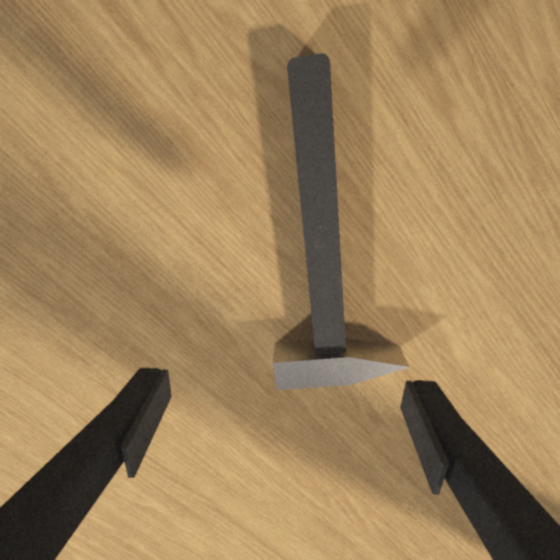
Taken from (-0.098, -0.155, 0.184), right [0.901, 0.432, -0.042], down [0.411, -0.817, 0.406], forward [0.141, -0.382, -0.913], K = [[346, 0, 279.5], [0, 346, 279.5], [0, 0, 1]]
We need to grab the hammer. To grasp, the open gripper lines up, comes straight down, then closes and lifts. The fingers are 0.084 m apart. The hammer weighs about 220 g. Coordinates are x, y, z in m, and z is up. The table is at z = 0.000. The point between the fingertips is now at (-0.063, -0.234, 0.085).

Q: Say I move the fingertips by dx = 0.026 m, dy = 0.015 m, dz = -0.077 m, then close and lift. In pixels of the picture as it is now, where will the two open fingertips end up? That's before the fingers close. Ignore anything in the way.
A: (268, 288) and (419, 294)

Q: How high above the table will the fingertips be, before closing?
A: 0.009 m

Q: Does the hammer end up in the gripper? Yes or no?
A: Yes

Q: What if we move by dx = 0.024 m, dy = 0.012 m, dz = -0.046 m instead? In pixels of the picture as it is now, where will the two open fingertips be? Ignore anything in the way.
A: (256, 319) and (431, 326)

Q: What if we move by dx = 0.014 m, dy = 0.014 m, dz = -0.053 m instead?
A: (241, 300) and (413, 307)
